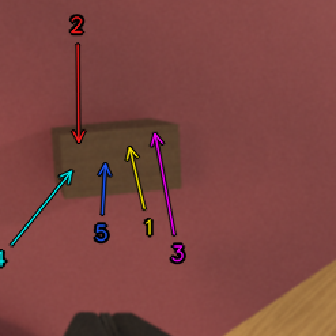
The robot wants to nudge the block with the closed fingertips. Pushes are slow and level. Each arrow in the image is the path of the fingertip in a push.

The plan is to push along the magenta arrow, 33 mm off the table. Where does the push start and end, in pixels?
From (174, 234) to (155, 133)

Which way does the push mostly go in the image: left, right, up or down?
up

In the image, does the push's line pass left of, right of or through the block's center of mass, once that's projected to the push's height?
Right of it

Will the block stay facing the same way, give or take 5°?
No.
